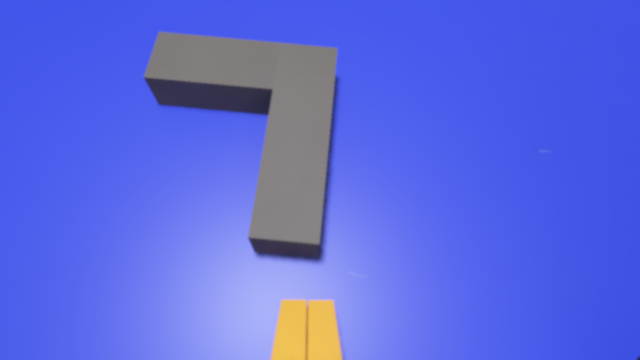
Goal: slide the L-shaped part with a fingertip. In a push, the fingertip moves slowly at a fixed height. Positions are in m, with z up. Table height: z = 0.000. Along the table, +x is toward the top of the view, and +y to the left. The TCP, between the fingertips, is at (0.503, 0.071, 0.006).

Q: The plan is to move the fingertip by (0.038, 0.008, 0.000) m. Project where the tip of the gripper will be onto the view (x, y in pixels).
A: (286, 200)

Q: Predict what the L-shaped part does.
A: It slides along with almost no turn.
